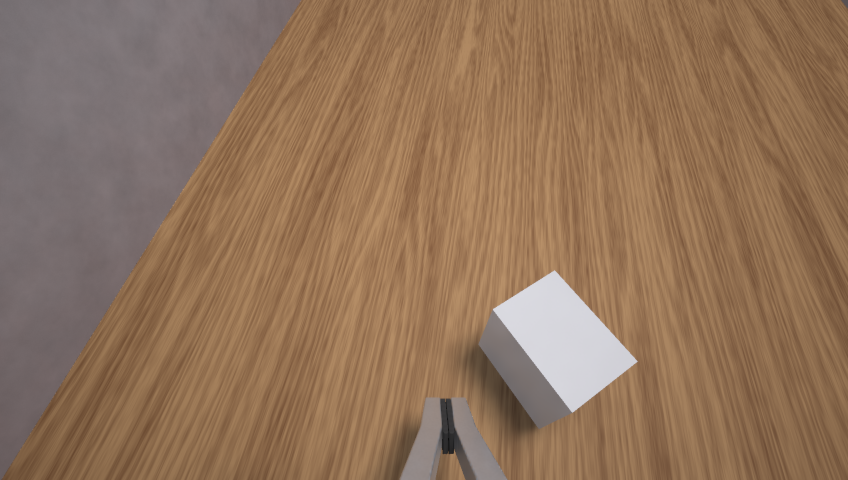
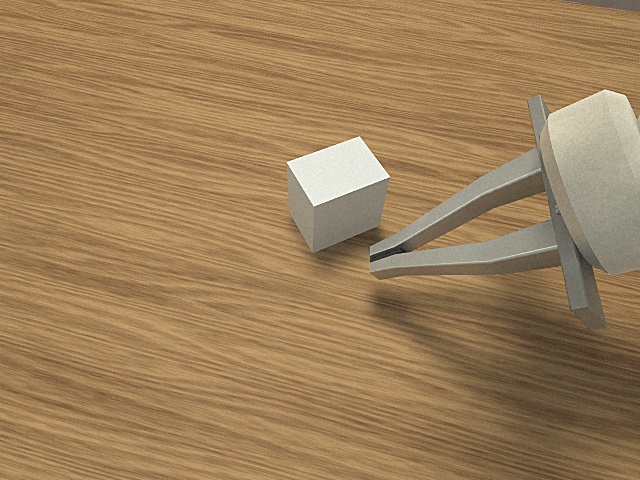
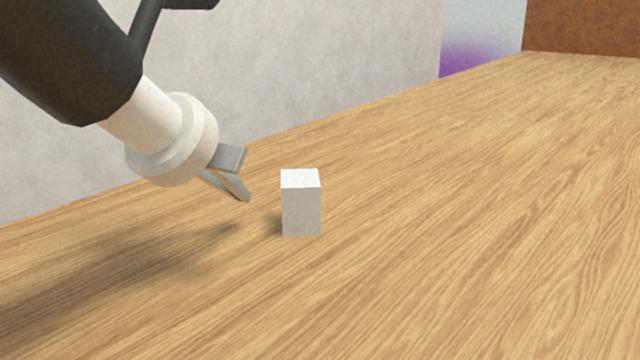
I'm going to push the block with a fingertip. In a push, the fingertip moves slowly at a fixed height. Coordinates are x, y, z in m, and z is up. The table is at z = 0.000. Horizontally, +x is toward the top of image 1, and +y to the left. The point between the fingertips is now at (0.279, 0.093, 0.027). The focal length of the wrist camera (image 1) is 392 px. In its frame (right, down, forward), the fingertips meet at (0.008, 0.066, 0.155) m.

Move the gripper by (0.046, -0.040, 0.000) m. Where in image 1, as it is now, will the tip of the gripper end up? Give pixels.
(530, 300)

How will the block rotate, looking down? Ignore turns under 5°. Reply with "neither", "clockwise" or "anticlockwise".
clockwise
